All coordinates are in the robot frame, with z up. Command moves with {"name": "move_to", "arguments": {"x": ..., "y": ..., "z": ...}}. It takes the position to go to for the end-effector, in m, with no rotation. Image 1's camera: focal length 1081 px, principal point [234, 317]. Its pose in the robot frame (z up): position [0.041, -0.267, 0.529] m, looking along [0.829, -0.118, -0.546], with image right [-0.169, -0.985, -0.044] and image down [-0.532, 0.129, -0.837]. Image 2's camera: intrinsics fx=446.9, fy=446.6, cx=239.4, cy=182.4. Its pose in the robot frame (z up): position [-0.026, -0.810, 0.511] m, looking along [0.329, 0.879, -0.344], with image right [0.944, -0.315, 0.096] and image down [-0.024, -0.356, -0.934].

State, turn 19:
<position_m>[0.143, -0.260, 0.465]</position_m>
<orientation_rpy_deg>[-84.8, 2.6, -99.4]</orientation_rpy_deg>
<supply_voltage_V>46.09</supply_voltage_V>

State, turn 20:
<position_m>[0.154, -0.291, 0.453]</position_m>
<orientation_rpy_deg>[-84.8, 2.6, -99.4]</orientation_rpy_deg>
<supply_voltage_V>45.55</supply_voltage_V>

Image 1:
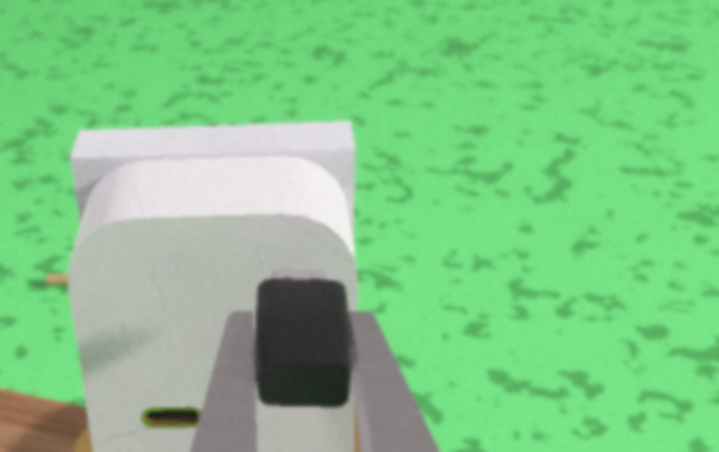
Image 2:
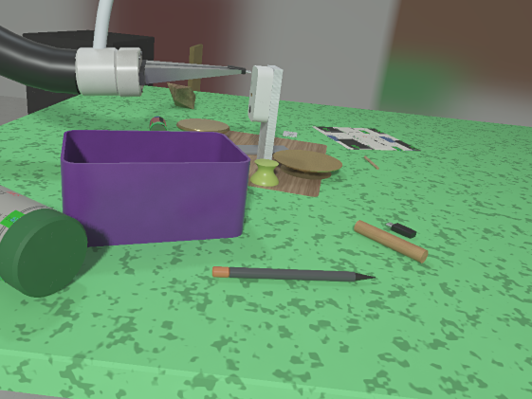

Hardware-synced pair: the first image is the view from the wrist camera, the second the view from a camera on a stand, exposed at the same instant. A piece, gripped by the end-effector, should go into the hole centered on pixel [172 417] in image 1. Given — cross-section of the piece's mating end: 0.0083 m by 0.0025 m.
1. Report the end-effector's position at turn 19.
[0.143, -0.260, 0.465]
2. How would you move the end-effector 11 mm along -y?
{"name": "move_to", "arguments": {"x": 0.154, "y": -0.302, "z": 0.453}}
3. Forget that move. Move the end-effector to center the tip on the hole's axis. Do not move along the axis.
{"name": "move_to", "arguments": {"x": 0.158, "y": -0.271, "z": 0.423}}
